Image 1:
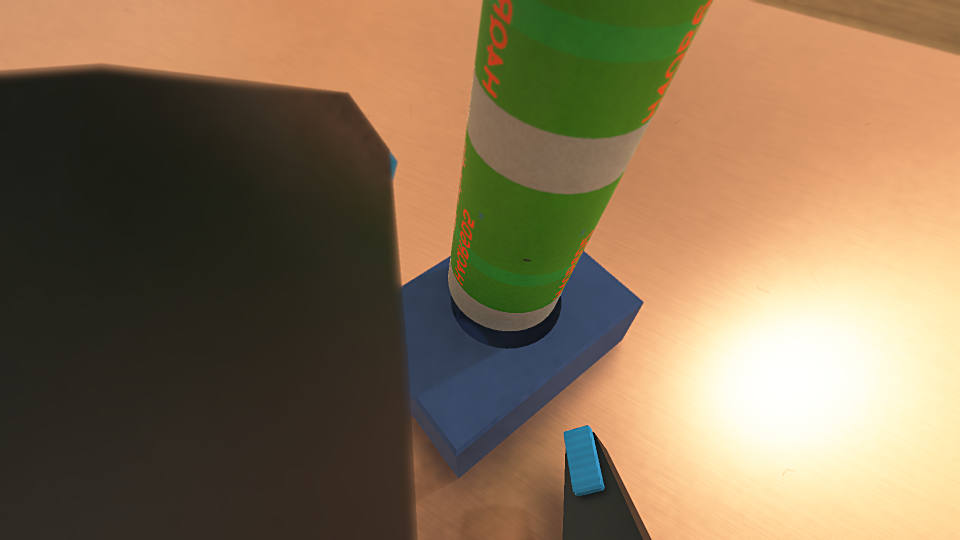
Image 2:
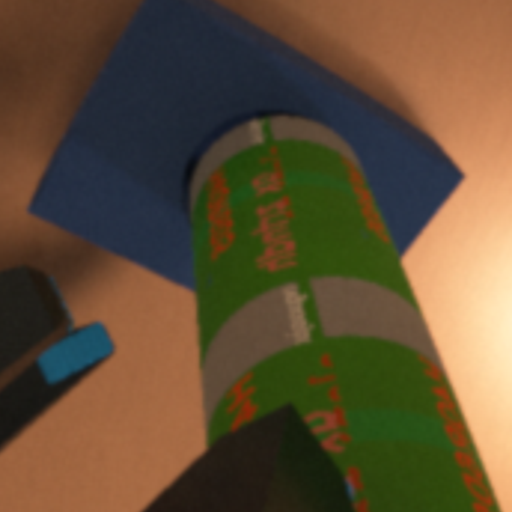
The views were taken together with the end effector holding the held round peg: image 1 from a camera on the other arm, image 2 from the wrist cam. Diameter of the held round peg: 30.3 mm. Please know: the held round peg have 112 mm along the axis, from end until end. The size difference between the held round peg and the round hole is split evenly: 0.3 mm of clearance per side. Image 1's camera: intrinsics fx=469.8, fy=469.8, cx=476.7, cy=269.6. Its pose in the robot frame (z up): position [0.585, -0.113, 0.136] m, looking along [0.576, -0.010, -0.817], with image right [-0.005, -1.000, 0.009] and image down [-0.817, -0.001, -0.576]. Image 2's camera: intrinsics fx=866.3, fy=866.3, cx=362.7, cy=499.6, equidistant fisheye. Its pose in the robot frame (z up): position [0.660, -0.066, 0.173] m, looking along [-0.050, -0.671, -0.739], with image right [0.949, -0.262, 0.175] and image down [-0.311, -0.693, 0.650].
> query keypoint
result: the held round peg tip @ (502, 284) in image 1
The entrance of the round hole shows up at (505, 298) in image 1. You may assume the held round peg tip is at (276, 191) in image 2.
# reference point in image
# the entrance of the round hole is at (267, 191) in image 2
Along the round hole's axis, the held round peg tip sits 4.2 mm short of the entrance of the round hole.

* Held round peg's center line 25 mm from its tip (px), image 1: (520, 227)
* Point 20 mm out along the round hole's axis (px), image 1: (510, 255)
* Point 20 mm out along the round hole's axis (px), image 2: (277, 234)
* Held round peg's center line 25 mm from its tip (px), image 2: (293, 264)
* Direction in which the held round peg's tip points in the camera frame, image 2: [-0.18, -0.73, 0.66]
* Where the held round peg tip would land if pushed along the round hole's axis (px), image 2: (274, 183)
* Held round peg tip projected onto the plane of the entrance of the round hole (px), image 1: (501, 293)
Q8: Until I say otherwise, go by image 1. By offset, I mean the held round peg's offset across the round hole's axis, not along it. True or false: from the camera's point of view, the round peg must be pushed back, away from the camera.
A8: False
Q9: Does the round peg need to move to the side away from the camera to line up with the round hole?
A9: No
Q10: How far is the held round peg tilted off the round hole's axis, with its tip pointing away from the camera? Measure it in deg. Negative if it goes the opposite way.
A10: 0
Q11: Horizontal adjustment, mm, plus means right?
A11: 1.3 mm
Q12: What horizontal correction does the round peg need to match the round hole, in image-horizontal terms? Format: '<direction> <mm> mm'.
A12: right 1.3 mm
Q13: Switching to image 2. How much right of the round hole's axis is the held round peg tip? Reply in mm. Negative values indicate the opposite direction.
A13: +1.6
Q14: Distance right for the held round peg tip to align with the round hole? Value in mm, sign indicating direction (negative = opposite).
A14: -1.6
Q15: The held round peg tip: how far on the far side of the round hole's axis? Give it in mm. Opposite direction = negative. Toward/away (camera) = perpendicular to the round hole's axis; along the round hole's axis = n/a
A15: -1.2
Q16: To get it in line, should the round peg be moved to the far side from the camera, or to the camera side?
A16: To the far side from the camera, 1.2 mm.
